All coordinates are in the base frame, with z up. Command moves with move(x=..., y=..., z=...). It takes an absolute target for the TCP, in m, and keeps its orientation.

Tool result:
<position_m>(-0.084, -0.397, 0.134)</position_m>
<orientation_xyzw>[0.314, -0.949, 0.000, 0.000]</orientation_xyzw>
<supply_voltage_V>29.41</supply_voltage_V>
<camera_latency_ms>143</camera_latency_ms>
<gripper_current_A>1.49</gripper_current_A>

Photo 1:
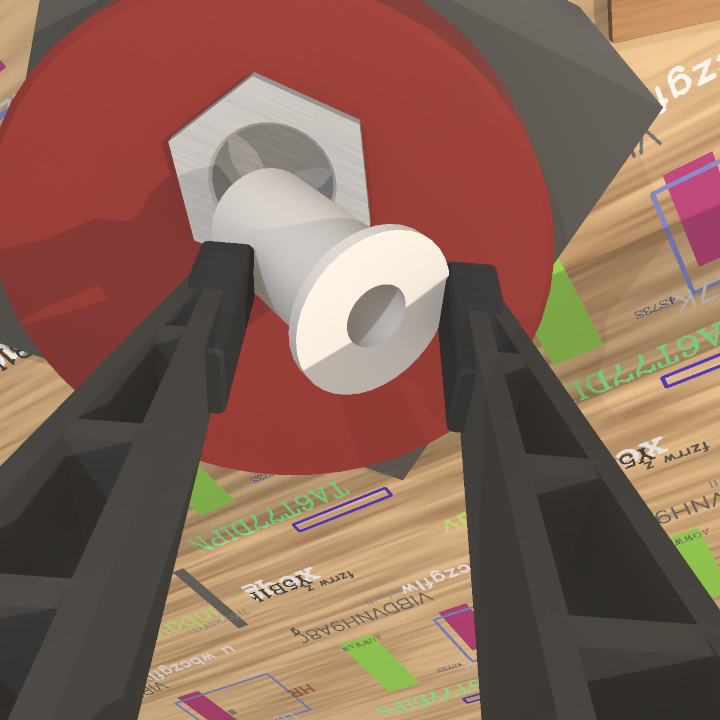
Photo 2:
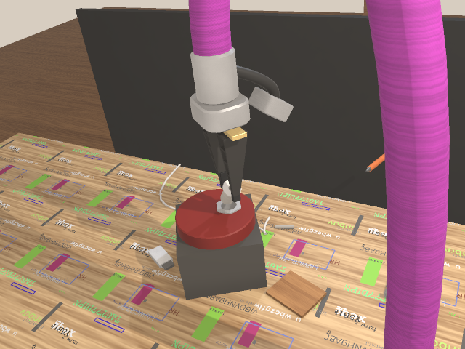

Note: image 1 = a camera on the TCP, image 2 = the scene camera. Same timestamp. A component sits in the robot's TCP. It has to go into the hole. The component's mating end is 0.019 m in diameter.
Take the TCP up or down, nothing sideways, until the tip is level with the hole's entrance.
move(x=-0.084, y=-0.397, z=0.121)
